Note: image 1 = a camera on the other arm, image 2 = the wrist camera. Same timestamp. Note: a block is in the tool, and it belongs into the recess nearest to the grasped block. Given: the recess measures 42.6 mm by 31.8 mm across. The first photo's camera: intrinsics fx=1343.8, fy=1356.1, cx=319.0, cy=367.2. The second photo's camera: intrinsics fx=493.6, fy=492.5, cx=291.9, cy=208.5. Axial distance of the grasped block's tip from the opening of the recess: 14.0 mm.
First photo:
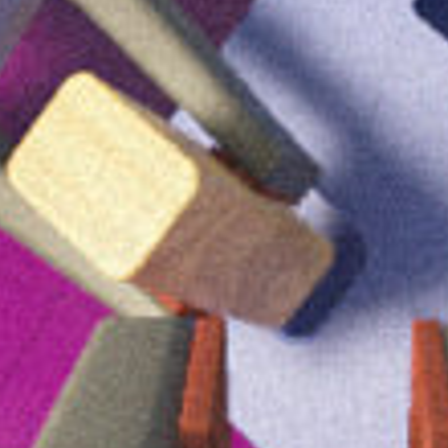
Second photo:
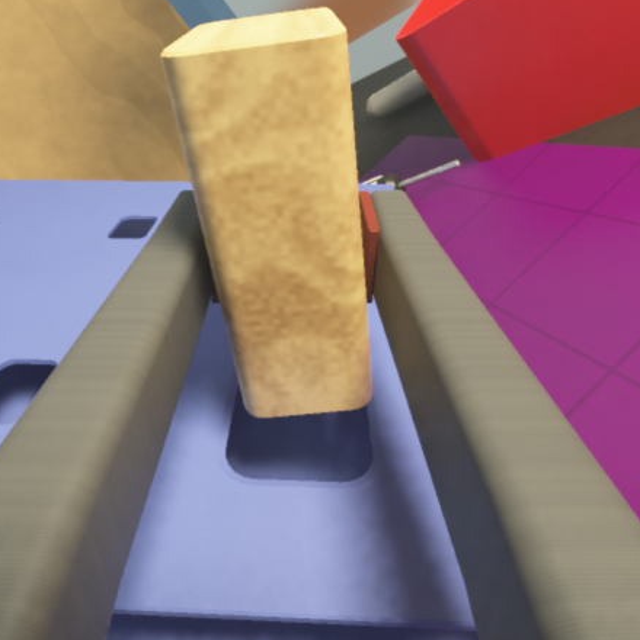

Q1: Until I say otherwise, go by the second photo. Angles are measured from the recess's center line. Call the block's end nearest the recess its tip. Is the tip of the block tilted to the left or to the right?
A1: The tip is tilted to the right.
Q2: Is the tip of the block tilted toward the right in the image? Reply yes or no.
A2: yes
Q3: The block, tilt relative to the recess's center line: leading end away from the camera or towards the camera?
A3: away
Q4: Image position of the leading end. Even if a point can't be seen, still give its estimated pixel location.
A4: (306, 348)
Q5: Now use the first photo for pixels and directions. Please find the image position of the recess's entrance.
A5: (279, 245)
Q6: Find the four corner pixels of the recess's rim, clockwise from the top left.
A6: (258, 141), (377, 249), (299, 350), (186, 241)
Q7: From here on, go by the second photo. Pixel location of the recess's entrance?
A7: (300, 397)
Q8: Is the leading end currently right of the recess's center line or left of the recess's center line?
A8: right
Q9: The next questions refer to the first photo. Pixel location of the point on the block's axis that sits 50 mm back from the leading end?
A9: (152, 199)
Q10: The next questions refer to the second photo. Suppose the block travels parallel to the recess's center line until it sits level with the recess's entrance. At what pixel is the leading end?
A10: (306, 394)
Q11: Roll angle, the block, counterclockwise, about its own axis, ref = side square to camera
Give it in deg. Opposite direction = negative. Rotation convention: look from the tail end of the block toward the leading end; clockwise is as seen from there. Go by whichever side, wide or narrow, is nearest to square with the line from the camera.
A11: -4
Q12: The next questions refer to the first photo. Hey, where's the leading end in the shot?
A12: (253, 248)
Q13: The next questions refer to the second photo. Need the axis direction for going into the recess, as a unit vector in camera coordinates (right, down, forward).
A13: [0.00, 0.91, 0.41]
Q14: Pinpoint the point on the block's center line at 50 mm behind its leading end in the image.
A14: (275, 145)
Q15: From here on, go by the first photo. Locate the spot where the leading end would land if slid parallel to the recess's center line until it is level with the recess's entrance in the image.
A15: (279, 252)
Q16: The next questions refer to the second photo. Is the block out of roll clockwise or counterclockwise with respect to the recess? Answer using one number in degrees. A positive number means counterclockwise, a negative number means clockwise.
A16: 2
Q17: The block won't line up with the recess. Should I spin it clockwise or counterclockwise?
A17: Spin it 2° clockwise.
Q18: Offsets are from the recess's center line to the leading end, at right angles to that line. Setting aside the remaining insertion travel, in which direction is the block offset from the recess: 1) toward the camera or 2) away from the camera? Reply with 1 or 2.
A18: 2
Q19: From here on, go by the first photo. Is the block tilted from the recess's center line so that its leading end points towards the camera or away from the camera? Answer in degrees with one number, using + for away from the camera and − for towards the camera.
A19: 1
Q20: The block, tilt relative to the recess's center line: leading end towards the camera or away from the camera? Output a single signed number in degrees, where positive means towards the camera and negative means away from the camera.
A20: -1
